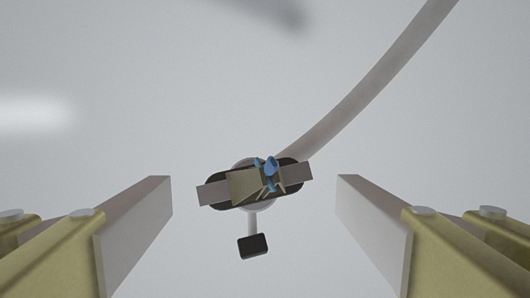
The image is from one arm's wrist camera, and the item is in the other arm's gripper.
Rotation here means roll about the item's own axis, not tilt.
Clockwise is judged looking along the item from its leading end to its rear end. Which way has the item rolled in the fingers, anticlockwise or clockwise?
Anticlockwise
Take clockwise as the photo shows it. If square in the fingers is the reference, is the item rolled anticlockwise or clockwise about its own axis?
Anticlockwise
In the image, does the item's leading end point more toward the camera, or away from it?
Toward
